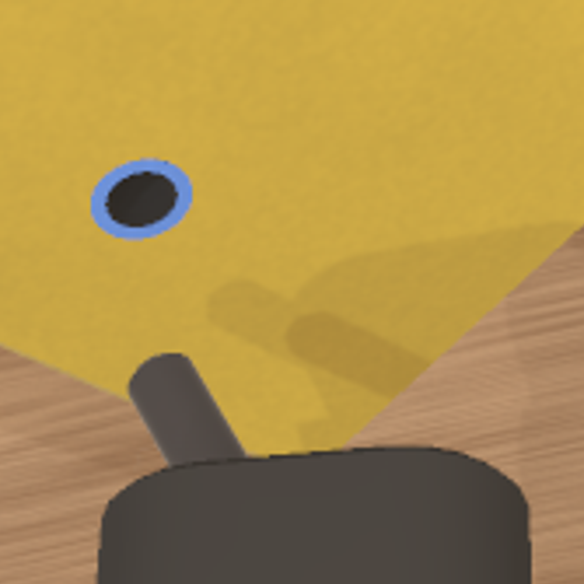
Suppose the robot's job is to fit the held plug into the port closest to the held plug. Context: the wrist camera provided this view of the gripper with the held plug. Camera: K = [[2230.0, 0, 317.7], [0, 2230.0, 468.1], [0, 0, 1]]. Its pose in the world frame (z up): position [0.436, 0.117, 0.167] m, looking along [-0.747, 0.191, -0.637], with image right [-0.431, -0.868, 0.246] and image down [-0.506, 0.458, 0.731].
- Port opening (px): [141, 199]
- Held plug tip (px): [156, 371]
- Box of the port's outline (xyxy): [105, 171, 177, 227]
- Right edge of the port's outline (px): [176, 189]
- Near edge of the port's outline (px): [134, 173]
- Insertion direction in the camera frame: [-0.25, -0.73, 0.64]
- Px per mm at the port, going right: 17.0
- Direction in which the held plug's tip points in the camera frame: [-0.44, -0.72, 0.54]
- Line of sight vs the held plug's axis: 53.0°
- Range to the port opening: 13.2 cm
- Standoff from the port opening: 0.0124 m
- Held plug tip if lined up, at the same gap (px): [185, 346]
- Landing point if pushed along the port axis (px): [114, 224]
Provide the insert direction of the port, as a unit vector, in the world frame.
[0.00, 0.00, -1.00]
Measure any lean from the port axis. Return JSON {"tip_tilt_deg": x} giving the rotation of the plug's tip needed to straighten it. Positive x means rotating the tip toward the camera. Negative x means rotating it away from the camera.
{"tip_tilt_deg": -5.4}
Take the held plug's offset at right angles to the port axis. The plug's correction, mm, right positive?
2.0 mm
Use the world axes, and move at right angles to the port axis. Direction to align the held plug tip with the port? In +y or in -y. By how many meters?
-y, 0.0023 m
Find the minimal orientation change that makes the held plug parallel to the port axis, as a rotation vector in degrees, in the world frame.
[-9, 9, 0]
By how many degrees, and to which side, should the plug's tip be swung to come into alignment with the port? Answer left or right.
11.2 degrees, right
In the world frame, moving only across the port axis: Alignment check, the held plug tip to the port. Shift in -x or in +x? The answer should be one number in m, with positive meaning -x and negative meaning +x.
-0.0006
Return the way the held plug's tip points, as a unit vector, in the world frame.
[0.15, 0.16, -0.98]
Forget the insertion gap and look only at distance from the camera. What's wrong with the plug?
Too far from the camera.
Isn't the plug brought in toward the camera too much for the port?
No
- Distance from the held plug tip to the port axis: 0.0023 m
